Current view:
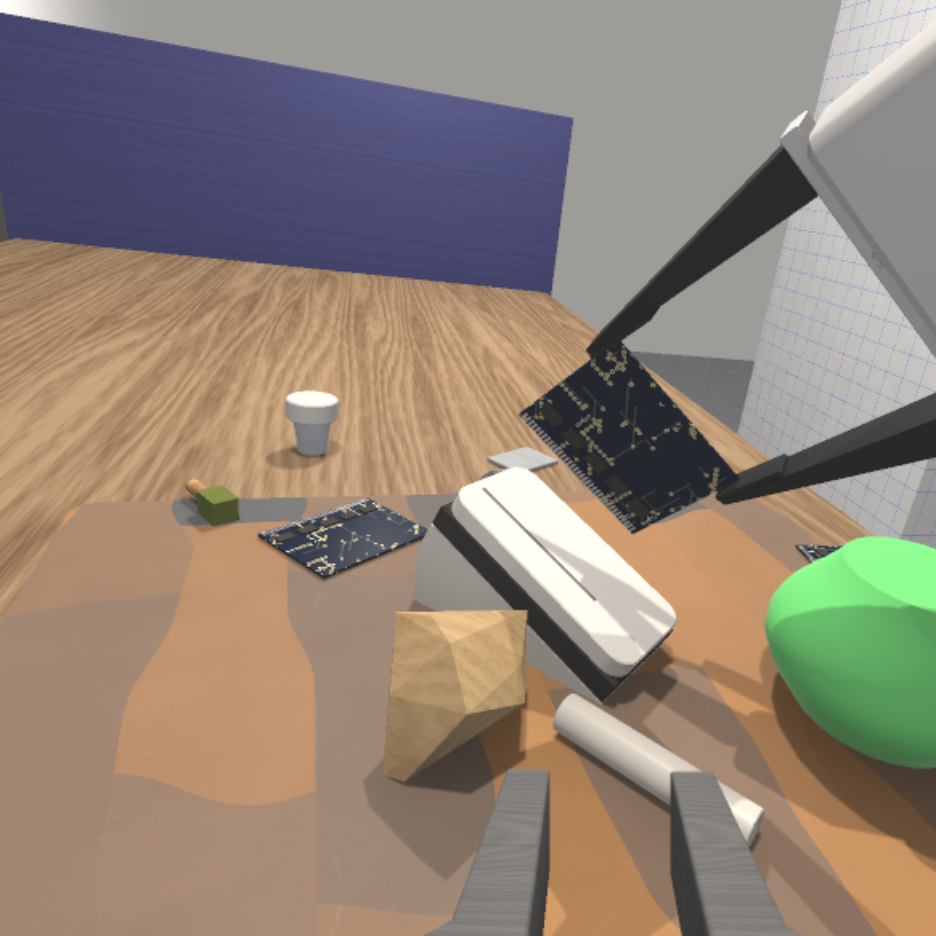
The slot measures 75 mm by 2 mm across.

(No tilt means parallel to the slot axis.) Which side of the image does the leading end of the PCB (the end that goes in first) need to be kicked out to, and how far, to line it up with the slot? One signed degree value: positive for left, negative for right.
-20°

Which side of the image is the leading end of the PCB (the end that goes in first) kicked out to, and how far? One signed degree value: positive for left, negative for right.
20°

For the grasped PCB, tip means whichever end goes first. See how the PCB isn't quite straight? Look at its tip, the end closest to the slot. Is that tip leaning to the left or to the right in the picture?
Left

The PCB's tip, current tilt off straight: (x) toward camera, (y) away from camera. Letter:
y

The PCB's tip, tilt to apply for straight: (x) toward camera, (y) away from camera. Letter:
x

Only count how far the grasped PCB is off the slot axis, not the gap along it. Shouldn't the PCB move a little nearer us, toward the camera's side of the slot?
Yes

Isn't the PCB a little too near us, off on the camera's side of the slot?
No

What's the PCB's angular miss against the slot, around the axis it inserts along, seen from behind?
24 degrees counterclockwise

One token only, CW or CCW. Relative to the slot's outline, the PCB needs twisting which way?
CW

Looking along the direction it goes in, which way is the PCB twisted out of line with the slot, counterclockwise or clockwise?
It's twisted 24° counterclockwise out of line.
